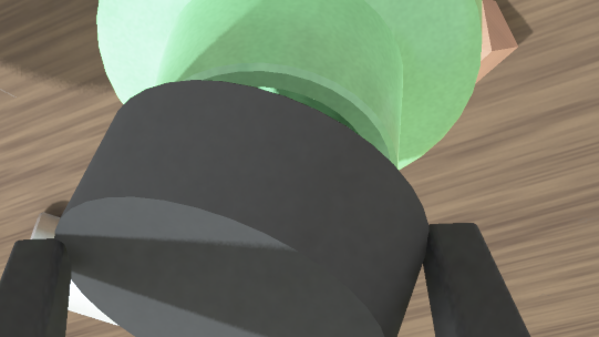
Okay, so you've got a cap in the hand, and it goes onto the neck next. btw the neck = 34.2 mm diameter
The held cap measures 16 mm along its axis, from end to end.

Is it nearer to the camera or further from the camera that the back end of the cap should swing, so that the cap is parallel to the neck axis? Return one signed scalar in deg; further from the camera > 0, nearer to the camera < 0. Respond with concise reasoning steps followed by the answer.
If it were straight, the cap would be seen about 46° from end-on
It's seen about 59° from end-on
Its back end leans 59 - 46 = 13° further from the camera, so its leading end points nearer to the camera
Final answer: -13
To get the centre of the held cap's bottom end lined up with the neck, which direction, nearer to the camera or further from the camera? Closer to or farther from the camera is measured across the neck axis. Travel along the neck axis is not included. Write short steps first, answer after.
Leading end at [265, 197], neck at [265, 171]
Gap along the axis ≈ 12.1 mm
Pushed straight on, it lands at [277, 128]
Its miss has a component of 45.0 px nearer to the camera
Scale that way ≈ 5.78 px/mm
Offset = 45.0 / 5.78 = 7.8 mm
Final answer: further
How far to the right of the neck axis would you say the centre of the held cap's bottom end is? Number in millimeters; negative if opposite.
0.5
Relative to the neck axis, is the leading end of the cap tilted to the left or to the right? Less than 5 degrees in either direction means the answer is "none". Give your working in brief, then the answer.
Leading end at [265, 197]
10 mm back along its center line: [235, 266]
If it were straight, that would be at [255, 260]
The difference has a component of 18.7 px to the left
At about 8.83 px/mm, that's 18.7 / 8.83 = 2.1 mm
Its back end leans asin(2.1 / 10) = 12° that way, so its leading end points to the right
Final answer: right
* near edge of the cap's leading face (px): [275, 91]
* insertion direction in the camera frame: [0.14, -0.78, 0.61]
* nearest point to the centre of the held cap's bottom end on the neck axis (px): [254, 240]
